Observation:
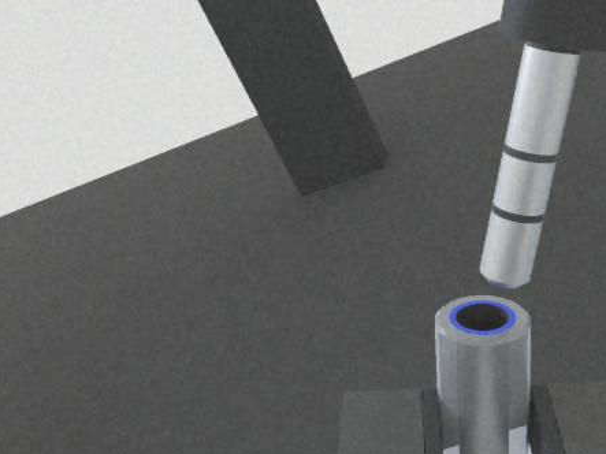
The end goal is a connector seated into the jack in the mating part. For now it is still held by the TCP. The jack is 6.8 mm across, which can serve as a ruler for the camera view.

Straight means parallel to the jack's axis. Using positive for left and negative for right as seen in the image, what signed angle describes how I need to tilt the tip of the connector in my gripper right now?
-11.0°
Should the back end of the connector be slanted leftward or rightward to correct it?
It should be slanted leftward.
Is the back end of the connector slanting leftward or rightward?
It slants rightward.
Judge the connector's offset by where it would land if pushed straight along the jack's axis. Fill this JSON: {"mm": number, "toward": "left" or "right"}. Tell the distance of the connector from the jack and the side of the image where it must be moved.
{"mm": 3, "toward": "left"}
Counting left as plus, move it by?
3 mm
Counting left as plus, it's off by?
-3 mm
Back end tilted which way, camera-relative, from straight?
Away from the camera.
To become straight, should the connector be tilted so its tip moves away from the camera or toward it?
It should be tilted so its tip moves away from the camera.
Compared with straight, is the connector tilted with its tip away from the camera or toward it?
It's tilted with its tip toward the camera.
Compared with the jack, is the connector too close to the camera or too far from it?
Too far
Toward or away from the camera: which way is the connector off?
Away from the camera
